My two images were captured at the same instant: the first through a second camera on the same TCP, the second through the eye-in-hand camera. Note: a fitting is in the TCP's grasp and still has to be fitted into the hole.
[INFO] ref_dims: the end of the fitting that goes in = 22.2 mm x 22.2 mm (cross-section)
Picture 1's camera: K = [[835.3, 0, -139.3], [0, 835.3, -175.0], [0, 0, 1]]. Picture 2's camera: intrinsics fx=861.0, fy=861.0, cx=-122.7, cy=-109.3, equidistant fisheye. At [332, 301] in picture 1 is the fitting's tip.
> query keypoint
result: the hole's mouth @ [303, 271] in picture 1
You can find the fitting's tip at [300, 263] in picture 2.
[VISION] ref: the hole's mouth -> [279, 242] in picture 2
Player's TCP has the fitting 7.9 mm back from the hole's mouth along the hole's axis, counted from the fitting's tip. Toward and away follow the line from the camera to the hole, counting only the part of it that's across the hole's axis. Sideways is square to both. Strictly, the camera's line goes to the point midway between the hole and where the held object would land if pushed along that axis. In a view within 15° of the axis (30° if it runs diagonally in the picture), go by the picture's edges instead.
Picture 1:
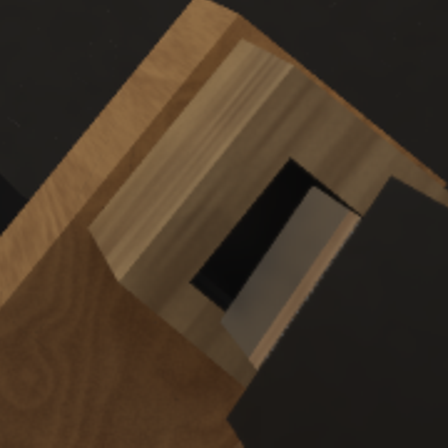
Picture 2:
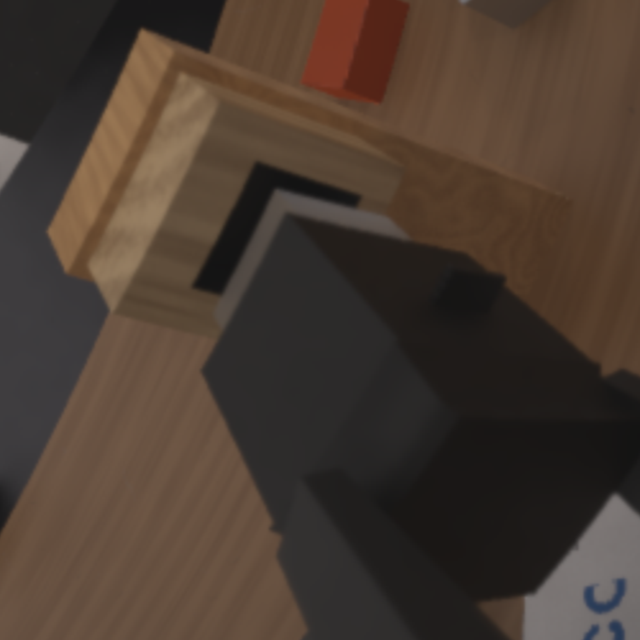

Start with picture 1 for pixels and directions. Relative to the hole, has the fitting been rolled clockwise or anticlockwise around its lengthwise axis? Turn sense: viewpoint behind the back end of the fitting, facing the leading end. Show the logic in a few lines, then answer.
Across its leading end, its midline runs from [288, 366] to [376, 236]
Matched to the hole, that would run from [284, 363] to [379, 239]
So it's rolled about 3° anticlockwise
So: anticlockwise
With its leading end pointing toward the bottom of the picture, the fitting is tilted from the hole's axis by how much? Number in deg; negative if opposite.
2
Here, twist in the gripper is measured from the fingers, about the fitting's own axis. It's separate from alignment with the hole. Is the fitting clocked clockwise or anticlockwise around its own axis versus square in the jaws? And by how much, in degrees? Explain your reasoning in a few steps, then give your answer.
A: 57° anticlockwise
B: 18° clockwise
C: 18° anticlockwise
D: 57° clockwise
Across its leading end, its midline runs from [288, 366] to [376, 236]
Square in the fingers, that would run from [310, 378] to [353, 224]
So it's rolled about 18° clockwise
So: B
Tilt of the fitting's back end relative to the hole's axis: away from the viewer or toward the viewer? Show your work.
If it were straight, the fitting would be seen about 37° from end-on
It's seen about 34° from end-on
Its back end leans 37 - 34 = 3° toward the viewer, so its leading end points away from the viewer
So: toward
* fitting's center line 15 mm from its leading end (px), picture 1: [399, 362]
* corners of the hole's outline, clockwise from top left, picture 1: [290, 156], [418, 261], [316, 387], [188, 282]
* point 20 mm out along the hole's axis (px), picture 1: [388, 356]
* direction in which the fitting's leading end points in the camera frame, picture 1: [0.03, 0.08, 1.00]
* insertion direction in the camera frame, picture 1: [0.01, 0.03, 1.00]
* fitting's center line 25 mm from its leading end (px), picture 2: [369, 349]
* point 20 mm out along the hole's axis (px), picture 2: [335, 298]
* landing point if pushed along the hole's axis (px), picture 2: [279, 242]
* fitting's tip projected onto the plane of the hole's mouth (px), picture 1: [302, 271]
